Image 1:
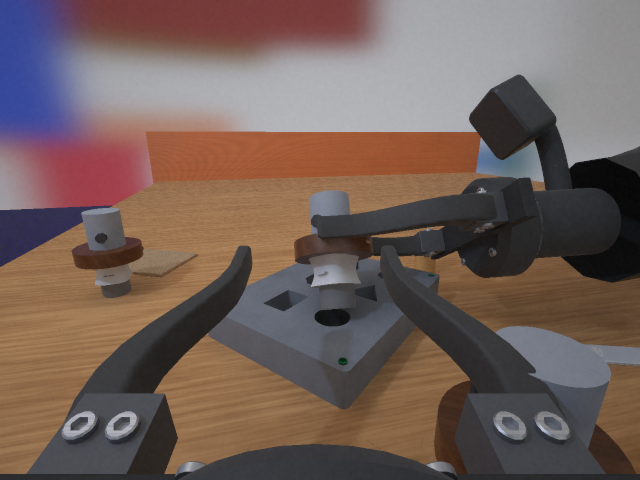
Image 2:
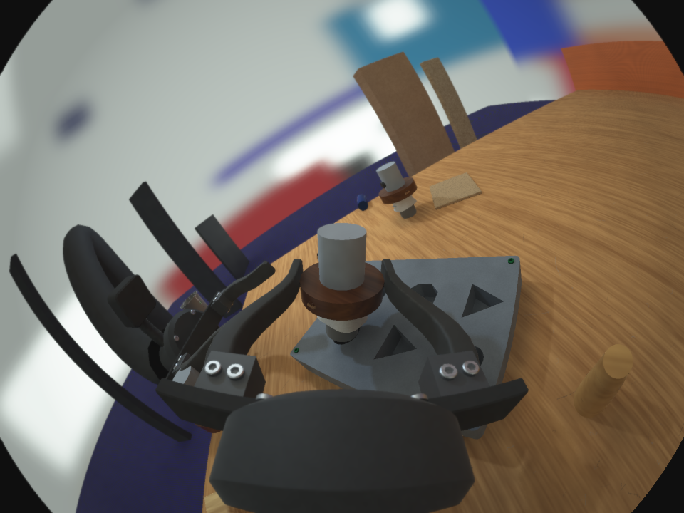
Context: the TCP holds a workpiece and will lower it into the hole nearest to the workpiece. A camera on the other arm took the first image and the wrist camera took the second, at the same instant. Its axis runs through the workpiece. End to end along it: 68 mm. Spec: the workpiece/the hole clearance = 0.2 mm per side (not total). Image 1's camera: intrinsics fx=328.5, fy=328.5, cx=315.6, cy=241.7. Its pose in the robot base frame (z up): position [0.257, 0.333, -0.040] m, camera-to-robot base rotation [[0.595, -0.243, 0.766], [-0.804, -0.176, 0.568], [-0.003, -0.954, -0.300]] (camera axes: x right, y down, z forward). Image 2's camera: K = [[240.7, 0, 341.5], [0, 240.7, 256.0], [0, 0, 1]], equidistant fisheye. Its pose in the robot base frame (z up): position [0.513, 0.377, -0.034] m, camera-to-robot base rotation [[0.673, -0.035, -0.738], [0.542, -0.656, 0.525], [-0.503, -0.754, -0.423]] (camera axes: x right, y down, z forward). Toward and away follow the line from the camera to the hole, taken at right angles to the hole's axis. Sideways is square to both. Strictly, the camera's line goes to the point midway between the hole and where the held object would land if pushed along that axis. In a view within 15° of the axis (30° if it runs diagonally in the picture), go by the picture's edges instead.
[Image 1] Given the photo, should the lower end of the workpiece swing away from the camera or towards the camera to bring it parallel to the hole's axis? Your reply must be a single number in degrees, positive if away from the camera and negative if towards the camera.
30

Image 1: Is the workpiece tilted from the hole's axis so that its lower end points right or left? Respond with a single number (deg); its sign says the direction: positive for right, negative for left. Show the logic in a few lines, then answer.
Lower end at (338, 308)
50 mm back along its center line: (331, 225)
If it were straight, that would be at (340, 224)
The difference has a component of 9.2 px left
At about 1.76 px/mm, that's 9.2 / 1.76 = 5.2 mm
Its back end leans asin(5.2 / 50) = 6° that way, so its lower end points right
Answer: 6
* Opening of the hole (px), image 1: (332, 316)
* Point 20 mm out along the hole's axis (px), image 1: (332, 285)
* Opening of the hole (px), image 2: (345, 331)
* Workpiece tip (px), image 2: (342, 331)
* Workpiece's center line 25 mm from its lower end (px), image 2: (342, 300)
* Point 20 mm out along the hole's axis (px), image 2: (329, 312)
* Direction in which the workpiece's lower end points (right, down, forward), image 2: [0.00, 0.90, 0.44]
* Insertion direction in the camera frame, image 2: [0.50, 0.75, 0.42]
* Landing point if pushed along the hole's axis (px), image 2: (345, 335)
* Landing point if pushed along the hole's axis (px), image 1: (338, 316)

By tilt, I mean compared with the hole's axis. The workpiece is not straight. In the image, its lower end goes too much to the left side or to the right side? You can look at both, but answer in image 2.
left

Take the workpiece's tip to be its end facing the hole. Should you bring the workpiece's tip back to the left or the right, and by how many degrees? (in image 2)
The right, 28°
